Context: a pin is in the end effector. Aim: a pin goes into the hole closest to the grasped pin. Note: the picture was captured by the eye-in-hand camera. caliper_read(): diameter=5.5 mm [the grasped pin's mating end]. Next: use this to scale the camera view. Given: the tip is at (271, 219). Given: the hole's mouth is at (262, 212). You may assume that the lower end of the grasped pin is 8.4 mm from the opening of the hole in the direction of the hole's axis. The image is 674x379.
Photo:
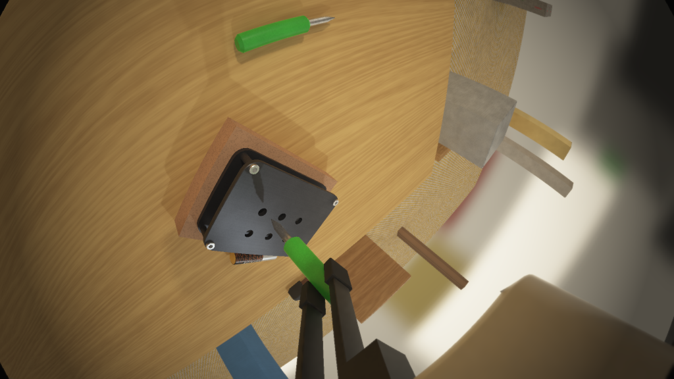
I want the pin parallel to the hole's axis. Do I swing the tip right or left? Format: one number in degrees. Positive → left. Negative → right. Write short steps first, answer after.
Tip at (271, 219)
50 mm back along its center line: (317, 272)
If it were straight, that would be at (315, 274)
The difference has a component of 2.3 px right
At about 1.79 px/mm, that's 2.3 / 1.79 = 1.3 mm
Its rear end leans asin(1.3 / 50) = 1° that way, so its tip points left
So: -1
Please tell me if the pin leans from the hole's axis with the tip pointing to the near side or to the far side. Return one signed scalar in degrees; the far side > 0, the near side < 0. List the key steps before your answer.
If it were straight, the pin would be seen about 51° from end-on
It's seen about 50° from end-on
Its rear end leans 51 - 50 = 1° to the near side, so its tip points to the far side
So: 1
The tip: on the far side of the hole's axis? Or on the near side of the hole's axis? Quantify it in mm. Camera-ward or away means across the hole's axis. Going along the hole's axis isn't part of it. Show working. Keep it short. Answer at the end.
Tip at (271, 219), hole at (262, 212)
Gap along the axis ≈ 8.4 mm
Pushed straight in, it lands at (265, 211)
Its miss has a component of 1.5 px to the far side
Scale that way ≈ 0.97 px/mm
Offset = 1.5 / 0.97 = 1.5 mm
So: 1.5 mm to the far side
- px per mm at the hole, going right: 1.4
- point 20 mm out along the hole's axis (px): (276, 231)
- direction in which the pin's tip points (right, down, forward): [-0.65, -0.52, 0.55]
